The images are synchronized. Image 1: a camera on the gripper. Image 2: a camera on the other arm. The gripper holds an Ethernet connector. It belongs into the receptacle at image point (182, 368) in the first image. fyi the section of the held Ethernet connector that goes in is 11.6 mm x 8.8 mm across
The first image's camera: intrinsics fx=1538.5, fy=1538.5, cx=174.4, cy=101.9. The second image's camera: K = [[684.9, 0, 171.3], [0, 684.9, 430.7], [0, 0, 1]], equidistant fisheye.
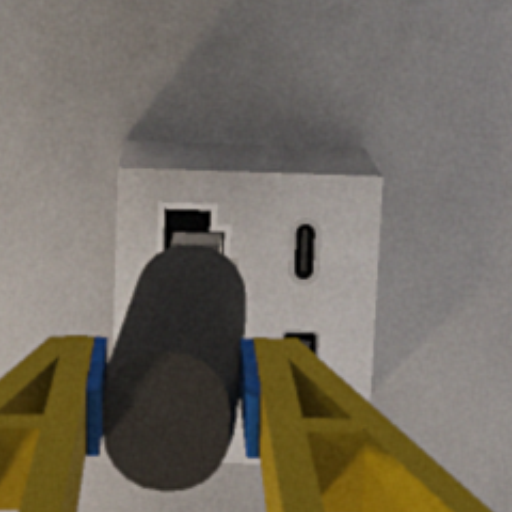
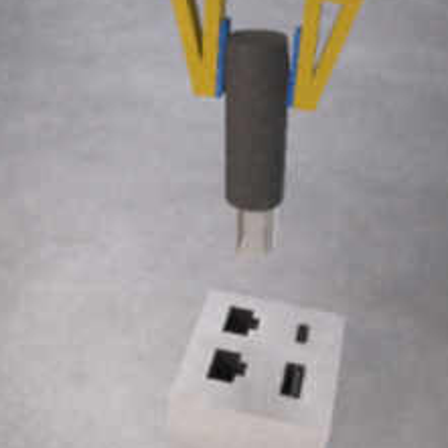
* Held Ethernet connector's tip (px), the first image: [197, 273]
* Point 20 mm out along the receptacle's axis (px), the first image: [182, 414]
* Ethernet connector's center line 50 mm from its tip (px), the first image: [170, 400]
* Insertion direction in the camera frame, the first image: [0.00, -0.16, 0.99]
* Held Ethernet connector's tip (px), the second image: [253, 247]
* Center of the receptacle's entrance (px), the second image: [224, 365]
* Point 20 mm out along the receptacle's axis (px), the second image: [230, 304]
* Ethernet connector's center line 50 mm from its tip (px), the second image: [257, 63]
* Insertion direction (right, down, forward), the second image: [-0.02, 0.66, 0.75]
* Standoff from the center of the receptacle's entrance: 2.34 cm
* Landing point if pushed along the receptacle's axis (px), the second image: [245, 316]
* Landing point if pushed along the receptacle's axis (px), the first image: [196, 232]
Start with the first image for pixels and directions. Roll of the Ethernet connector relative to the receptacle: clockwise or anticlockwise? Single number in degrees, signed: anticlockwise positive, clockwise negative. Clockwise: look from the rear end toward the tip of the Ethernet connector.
1.3
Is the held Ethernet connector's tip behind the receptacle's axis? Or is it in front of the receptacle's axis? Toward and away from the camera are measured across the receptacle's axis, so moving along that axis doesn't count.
In front
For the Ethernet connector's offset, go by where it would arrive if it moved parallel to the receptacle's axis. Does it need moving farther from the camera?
Yes.
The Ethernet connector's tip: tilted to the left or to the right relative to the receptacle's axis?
Right
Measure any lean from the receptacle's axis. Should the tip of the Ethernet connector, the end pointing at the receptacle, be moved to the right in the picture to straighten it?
No
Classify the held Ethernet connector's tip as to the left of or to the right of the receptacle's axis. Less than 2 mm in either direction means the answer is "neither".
Right
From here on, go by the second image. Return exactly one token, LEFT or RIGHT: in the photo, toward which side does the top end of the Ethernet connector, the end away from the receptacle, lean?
LEFT
